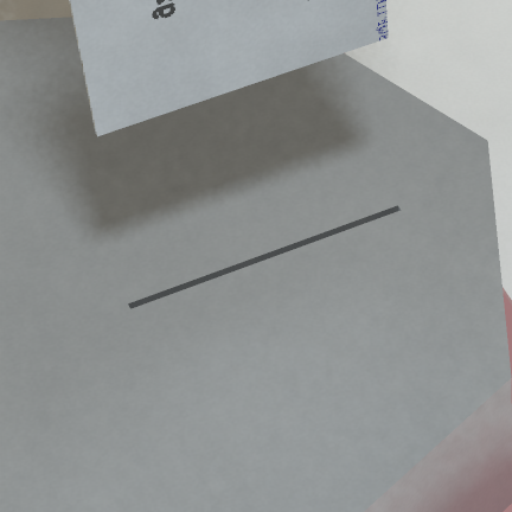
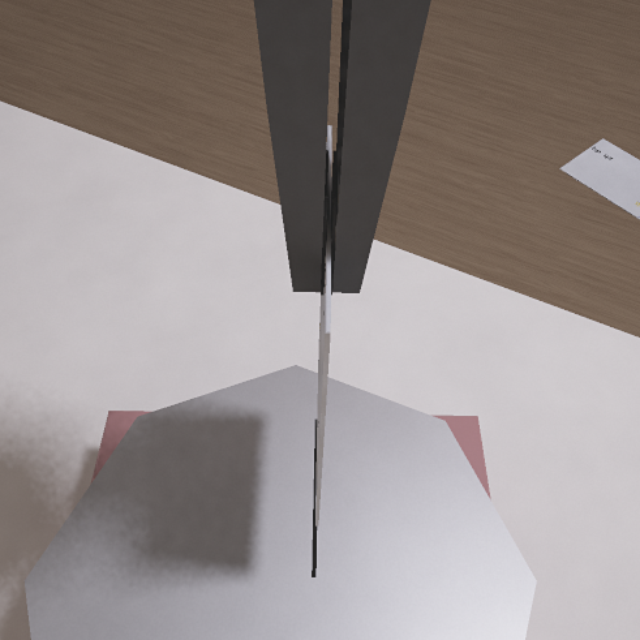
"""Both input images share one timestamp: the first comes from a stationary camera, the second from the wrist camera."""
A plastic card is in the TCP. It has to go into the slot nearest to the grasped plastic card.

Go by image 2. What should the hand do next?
It's lined up and straight, so slide it straight in.
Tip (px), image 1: (245, 85)
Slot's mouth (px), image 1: (267, 256)
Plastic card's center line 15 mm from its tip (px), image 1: (236, 20)
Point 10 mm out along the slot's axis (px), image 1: (262, 219)
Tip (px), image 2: (318, 431)
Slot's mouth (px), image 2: (315, 492)
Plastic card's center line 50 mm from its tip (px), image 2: (323, 327)
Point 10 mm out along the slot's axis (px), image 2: (316, 479)
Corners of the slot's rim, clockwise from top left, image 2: (315, 421), (318, 421), (316, 574), (311, 574)
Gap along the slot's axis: 43.8 mm
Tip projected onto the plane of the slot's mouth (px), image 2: (315, 492)
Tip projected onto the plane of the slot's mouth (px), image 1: (266, 256)

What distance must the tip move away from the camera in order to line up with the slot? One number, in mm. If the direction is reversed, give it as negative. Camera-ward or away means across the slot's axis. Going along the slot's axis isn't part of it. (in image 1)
0.0

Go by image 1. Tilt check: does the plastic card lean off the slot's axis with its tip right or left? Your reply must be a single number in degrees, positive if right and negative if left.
0
